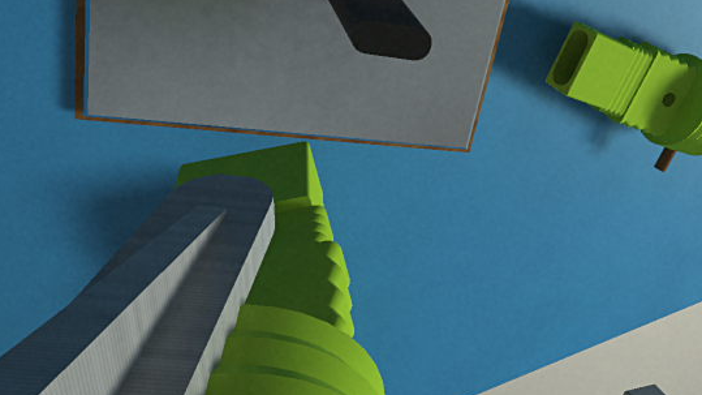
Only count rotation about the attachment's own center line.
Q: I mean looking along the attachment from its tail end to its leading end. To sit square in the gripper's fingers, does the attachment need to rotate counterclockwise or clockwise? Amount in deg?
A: 12 degrees clockwise

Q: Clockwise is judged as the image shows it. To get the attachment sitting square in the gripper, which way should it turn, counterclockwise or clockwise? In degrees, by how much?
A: 12 degrees clockwise

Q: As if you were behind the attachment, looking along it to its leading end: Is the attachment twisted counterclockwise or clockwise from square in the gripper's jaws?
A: counterclockwise
